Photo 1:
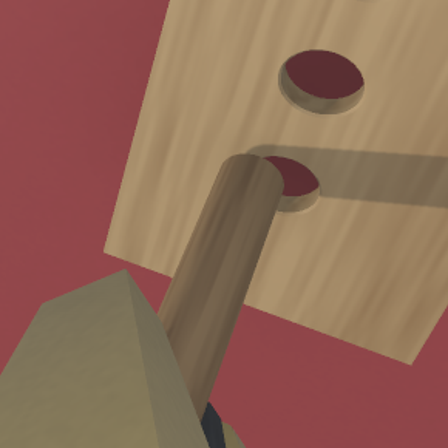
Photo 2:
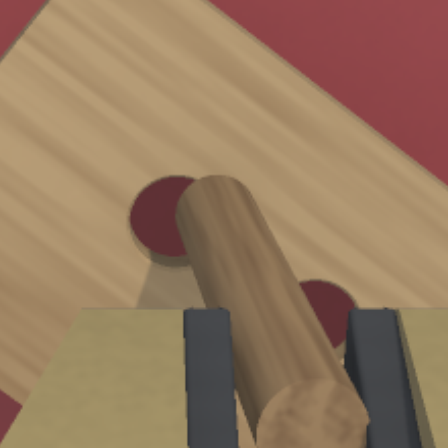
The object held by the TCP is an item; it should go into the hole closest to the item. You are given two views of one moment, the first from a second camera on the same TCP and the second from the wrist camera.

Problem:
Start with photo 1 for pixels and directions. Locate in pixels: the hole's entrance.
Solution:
(280, 186)

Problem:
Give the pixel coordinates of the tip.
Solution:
(251, 179)

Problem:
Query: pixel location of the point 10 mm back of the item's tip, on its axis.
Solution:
(215, 270)

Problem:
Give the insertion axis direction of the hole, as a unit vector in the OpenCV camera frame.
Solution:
[0.33, -0.59, 0.74]

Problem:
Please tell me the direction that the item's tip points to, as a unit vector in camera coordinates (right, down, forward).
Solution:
[0.38, -0.52, 0.76]

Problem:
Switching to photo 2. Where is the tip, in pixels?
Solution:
(215, 214)

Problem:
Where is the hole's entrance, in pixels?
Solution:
(176, 223)

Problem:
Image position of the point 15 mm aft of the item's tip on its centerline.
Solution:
(260, 314)

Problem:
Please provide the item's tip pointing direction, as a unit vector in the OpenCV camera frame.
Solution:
[-0.10, -0.12, 0.99]

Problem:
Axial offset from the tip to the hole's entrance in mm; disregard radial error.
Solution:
1.5 mm

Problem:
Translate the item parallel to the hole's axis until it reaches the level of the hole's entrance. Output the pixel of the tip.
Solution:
(214, 205)

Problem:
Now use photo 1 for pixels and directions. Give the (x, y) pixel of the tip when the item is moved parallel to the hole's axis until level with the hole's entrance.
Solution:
(255, 166)

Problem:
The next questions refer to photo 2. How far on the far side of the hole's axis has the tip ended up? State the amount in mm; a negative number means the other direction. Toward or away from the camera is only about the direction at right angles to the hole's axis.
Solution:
-0.8

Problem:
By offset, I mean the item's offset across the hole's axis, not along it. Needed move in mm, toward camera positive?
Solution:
-0.8 mm

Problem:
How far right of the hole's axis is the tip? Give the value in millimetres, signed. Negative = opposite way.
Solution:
+2.5

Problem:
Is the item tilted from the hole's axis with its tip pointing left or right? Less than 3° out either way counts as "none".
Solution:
left

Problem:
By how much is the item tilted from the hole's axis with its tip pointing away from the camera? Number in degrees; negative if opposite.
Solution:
0
